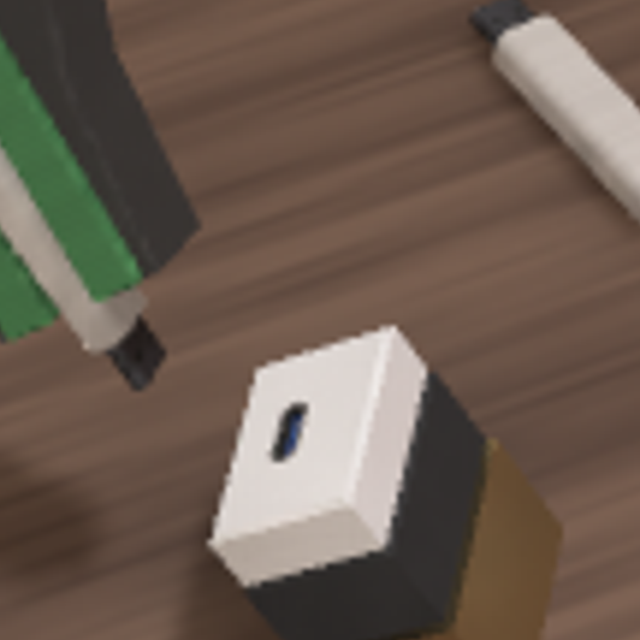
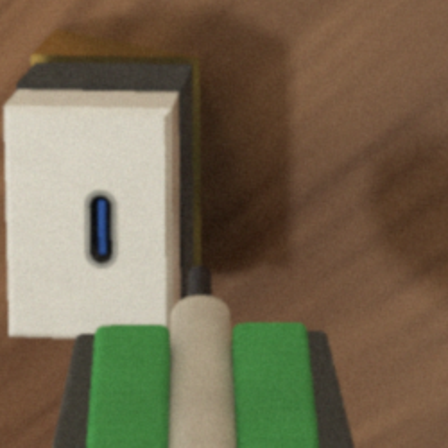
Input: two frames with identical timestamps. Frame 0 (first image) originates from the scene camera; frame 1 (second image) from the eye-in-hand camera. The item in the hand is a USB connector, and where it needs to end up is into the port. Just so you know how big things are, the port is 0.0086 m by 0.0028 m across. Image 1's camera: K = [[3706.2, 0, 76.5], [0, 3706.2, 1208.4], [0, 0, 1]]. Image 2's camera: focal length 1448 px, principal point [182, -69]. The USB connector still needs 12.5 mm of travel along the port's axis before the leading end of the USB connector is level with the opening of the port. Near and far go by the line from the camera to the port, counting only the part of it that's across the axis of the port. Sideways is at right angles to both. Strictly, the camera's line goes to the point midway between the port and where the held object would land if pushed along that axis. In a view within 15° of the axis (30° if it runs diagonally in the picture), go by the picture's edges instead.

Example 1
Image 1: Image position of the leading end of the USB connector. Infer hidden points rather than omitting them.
[151, 372]

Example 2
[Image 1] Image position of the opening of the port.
[289, 432]

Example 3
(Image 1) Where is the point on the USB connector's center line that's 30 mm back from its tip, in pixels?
[9, 172]

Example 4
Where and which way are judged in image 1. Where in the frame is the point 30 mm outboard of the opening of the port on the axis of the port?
[154, 262]

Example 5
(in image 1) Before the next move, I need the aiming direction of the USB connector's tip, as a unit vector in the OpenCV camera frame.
[0.57, 0.68, 0.47]

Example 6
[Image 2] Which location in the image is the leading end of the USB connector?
[200, 296]

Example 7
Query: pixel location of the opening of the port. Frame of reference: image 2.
[100, 229]

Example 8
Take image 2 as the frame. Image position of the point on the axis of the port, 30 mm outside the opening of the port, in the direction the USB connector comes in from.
[54, 329]

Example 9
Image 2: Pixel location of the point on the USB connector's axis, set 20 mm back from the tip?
[202, 415]

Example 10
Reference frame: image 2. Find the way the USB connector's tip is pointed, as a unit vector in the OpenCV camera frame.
[0.00, -0.34, 0.94]

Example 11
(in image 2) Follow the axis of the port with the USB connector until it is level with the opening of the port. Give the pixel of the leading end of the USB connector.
[209, 257]

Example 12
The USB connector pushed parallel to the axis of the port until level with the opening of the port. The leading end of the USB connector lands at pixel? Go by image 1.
[206, 440]

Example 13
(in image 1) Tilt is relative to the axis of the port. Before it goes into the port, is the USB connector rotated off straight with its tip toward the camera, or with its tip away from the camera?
It's rotated with its tip toward the camera.

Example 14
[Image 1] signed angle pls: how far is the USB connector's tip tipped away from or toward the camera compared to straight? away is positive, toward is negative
-13°

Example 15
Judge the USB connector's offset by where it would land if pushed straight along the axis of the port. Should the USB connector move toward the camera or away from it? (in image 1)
toward
